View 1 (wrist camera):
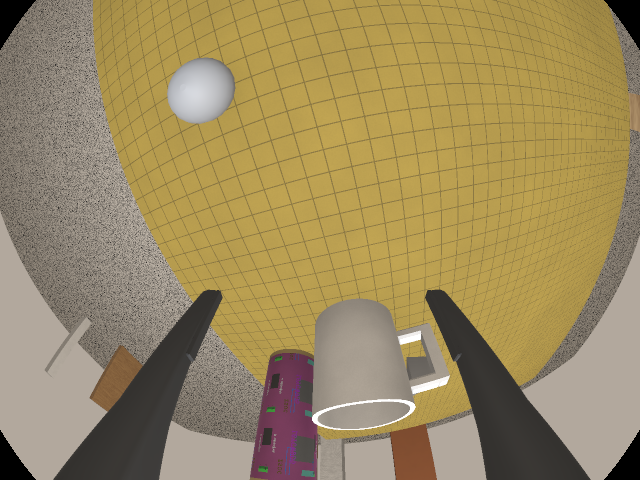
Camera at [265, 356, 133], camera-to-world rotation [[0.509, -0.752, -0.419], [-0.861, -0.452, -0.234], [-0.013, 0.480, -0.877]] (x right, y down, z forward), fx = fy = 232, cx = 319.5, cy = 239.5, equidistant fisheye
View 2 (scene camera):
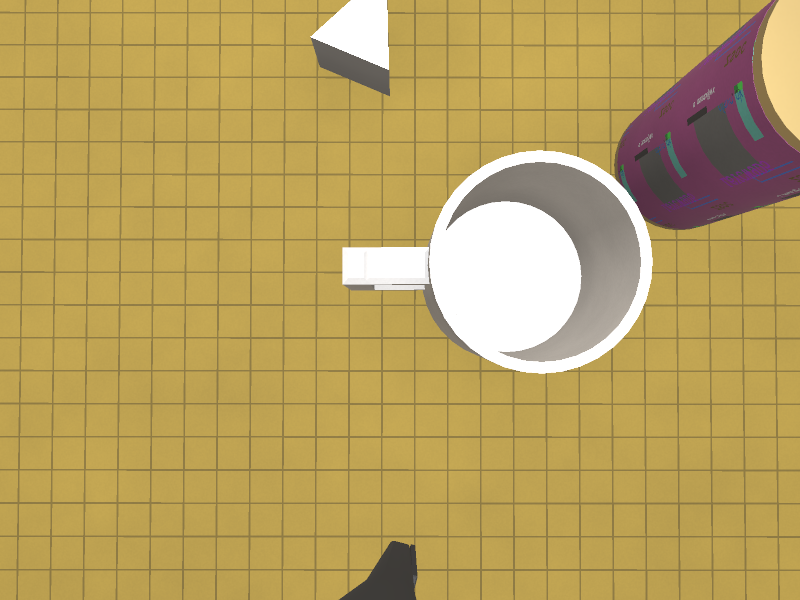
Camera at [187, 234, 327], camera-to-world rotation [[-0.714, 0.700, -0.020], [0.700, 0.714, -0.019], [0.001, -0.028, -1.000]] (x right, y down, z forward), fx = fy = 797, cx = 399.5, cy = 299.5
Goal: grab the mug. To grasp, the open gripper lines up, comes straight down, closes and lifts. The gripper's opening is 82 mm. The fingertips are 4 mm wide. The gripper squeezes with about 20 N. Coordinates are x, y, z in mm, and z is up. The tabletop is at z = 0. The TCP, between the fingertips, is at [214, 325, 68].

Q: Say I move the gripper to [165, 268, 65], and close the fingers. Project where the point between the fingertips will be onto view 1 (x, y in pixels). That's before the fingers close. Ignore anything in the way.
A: [362, 377]

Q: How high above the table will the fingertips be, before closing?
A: 65 mm

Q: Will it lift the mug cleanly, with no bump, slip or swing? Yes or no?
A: No

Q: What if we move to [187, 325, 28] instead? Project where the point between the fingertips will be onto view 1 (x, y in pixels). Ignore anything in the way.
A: [299, 278]

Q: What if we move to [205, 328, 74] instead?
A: [305, 321]
